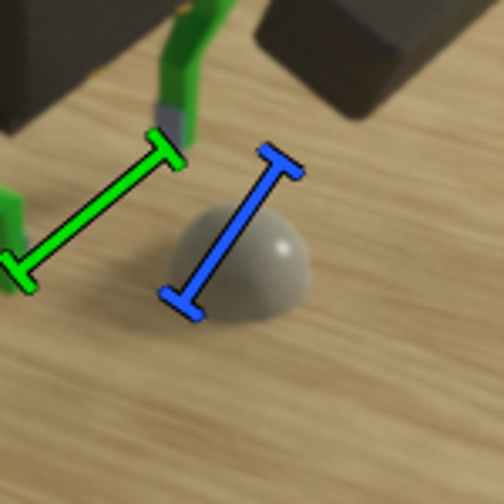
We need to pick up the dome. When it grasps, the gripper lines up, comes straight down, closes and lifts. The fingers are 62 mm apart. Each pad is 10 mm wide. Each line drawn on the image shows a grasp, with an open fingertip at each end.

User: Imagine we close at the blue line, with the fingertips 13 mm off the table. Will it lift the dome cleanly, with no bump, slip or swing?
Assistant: No
